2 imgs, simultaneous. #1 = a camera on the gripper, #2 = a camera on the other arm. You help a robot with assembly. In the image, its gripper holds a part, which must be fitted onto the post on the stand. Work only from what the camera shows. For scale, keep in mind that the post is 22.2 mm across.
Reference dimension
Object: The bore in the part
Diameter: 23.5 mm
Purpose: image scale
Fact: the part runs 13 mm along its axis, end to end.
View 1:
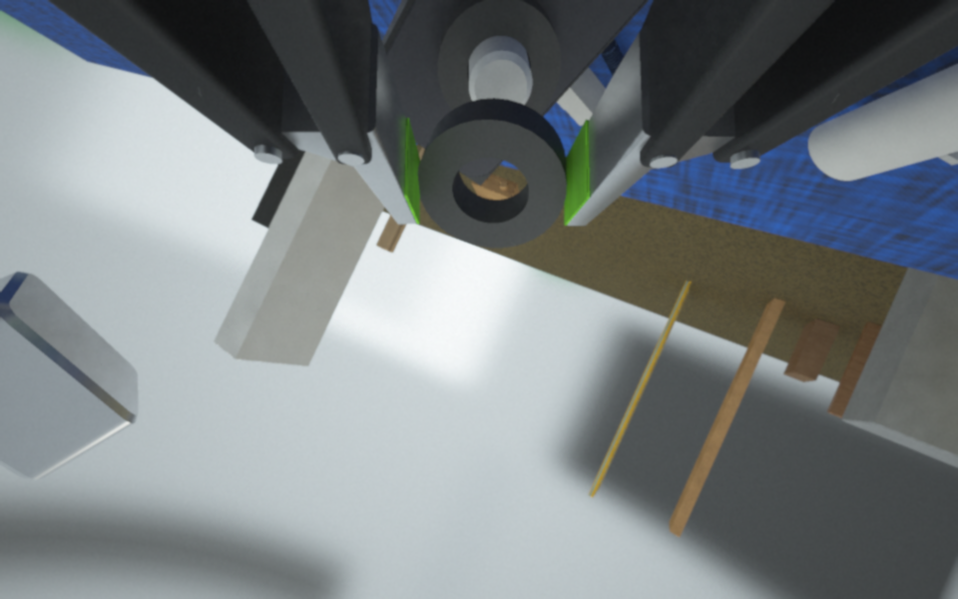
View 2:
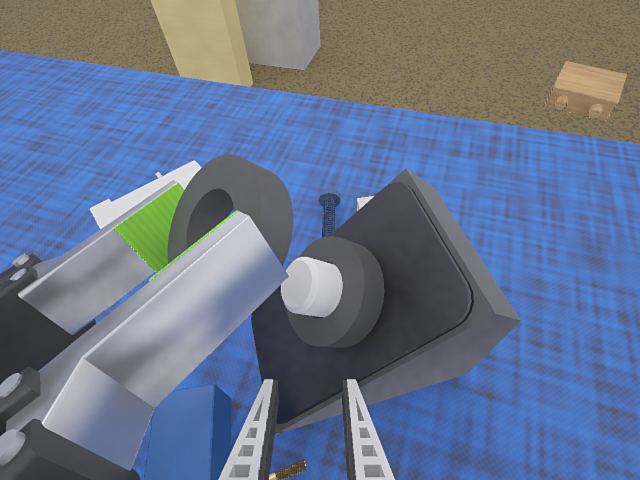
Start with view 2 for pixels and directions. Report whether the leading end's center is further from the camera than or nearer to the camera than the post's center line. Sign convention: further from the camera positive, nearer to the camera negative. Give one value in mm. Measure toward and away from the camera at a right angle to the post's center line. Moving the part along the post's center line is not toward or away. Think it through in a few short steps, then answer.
View 2: leading end at (242, 235), post at (295, 283)
View 1: leading end at (494, 169), post at (500, 88)
Let g be the gap along the axis, d the offset away from view 2's camera, and s the offset downward in view 2
s ≈ -11.7 mm
In view 2 it looks 20.1 mm out along the axis: 0.77 g + 0.63 d + 0.03 s = 20.1
In view 1 it looks -4.6 mm across the axis (right is positive): 1.0 d - 0.01 s = -4.6
Solving: g = 30.4 mm, d = -4.7 mm
So: -4.7

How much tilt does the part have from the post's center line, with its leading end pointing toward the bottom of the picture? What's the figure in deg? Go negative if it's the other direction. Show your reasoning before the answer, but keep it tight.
Leading end at (242, 235)
10 mm back along its center line: (216, 228)
If it were straight, that would be at (214, 227)
The difference has a component of 0.5 px toward the bottom of the picture
At about 3.3 px/mm, that's 0.5 / 3.3 = 0.2 mm
Its tail end leans asin(0.2 / 10) = 1° that way, so its leading end points toward the top of the picture
So: -1

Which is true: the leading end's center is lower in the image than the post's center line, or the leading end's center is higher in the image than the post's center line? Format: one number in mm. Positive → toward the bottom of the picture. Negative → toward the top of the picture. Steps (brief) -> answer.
Leading end at (242, 235), post at (295, 283)
Gap along the axis ≈ 30.4 mm
Pushed straight on, it lands at (311, 255)
Its miss has a component of 30.7 px toward the top of the picture
Scale that way ≈ 2.63 px/mm
Offset = 30.7 / 2.63 = 11.7 mm
So: -11.7

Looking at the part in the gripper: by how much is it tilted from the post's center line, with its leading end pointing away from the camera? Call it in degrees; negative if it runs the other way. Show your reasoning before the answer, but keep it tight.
Leading end at (242, 235)
10 mm back along its center line: (216, 228)
If it were straight, that would be at (214, 227)
The difference has a component of 2.0 px nearer to the camera
At about 1.46 px/mm, that's 2.0 / 1.46 = 1.4 mm
Its tail end leans asin(1.4 / 10) = 8° that way, so its leading end points further from the camera
So: +8
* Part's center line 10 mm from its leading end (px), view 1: (491, 187)
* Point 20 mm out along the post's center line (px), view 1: (503, 116)
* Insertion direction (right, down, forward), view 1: [0.00, -0.77, 0.63]
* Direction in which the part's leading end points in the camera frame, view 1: [0.14, -0.77, 0.62]
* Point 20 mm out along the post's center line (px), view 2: (252, 274)
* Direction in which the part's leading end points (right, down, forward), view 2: [0.62, 0.21, 0.76]
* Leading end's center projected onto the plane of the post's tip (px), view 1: (491, 123)
